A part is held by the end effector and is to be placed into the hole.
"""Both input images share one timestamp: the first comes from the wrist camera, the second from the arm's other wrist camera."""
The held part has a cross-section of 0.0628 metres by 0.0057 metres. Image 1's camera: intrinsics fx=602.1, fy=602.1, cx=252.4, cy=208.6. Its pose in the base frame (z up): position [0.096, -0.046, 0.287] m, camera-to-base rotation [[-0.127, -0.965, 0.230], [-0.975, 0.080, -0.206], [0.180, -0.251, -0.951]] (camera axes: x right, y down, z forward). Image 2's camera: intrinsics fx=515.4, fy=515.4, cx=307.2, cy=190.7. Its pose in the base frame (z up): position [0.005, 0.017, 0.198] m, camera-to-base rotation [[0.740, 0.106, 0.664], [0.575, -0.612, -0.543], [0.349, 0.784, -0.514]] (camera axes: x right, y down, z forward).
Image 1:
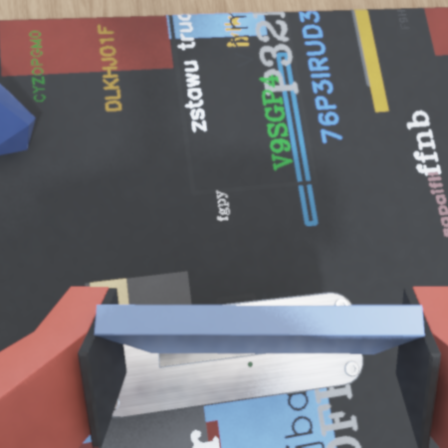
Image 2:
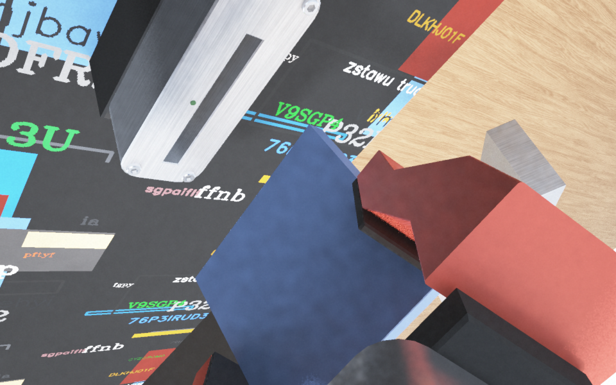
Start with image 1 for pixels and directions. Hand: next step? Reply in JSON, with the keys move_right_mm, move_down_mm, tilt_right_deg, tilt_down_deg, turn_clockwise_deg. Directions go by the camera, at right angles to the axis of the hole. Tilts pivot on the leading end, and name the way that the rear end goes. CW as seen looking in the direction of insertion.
{"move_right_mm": 4.4, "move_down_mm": -0.9, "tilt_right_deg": 12, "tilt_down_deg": 2, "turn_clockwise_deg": -8}
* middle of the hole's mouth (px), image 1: (247, 346)
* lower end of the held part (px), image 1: (262, 343)
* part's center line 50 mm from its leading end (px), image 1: (258, 324)
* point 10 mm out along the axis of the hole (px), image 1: (252, 345)
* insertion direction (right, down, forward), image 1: [-0.18, 0.25, 0.95]
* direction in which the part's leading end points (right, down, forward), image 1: [0.03, 0.29, 0.96]
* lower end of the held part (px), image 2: (254, 207)
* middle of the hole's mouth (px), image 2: (208, 106)
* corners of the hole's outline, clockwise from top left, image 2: (247, 34), (262, 40), (178, 164), (163, 162)
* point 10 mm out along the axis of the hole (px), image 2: (216, 126)
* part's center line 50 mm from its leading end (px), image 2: (344, 341)
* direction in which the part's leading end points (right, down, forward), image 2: [-0.50, -0.65, 0.57]
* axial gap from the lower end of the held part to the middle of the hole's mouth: 48.4 mm
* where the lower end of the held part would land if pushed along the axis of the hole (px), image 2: (214, 97)
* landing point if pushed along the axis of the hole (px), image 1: (235, 348)
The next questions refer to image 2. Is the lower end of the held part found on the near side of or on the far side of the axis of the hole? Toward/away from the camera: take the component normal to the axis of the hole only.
near side
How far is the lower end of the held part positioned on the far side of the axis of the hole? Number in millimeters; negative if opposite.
-3.5
